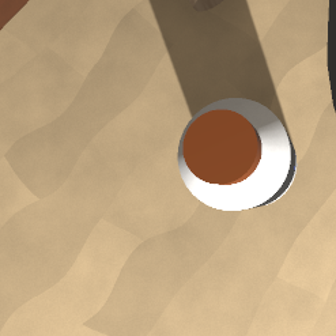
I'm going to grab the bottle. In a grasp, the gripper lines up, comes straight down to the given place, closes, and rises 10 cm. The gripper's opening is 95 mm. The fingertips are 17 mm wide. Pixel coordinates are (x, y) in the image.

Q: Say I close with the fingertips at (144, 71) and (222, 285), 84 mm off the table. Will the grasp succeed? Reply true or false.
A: false
